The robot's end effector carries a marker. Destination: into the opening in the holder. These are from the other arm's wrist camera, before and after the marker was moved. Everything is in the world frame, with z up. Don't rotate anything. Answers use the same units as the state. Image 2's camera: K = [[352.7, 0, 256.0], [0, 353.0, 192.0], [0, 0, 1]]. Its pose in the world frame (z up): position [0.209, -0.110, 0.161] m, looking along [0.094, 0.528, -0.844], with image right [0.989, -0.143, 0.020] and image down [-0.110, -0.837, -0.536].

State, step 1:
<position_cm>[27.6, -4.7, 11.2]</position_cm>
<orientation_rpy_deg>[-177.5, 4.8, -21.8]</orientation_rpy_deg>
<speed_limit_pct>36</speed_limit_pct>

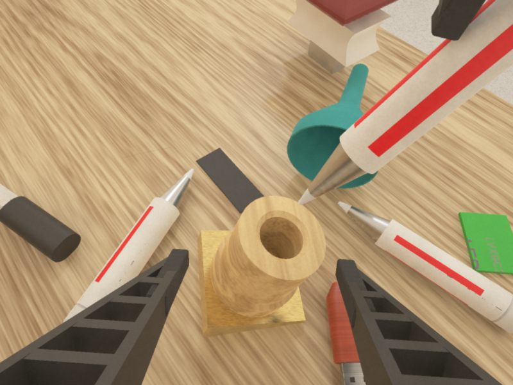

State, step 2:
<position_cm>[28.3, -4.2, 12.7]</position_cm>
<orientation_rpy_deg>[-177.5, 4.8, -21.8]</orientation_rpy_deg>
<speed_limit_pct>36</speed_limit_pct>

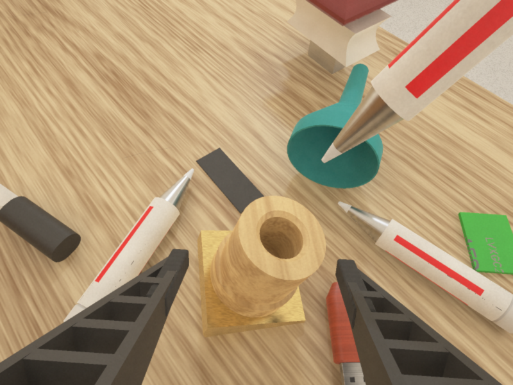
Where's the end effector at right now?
[28.3, -4.2, 12.7]
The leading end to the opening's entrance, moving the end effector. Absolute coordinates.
[27.1, -5.2, 9.9]
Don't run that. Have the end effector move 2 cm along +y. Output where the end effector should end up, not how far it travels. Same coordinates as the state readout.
[28.3, -2.2, 12.7]
